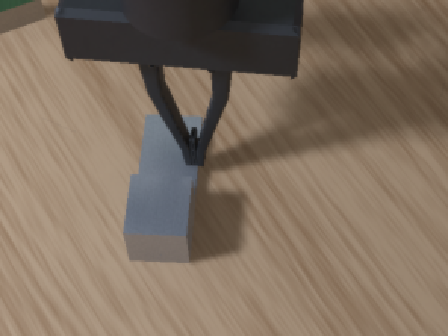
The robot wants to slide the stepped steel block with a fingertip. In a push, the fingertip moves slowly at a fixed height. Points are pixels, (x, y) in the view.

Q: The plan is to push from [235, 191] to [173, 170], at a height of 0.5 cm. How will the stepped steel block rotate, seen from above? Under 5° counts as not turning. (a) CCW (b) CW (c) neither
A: a
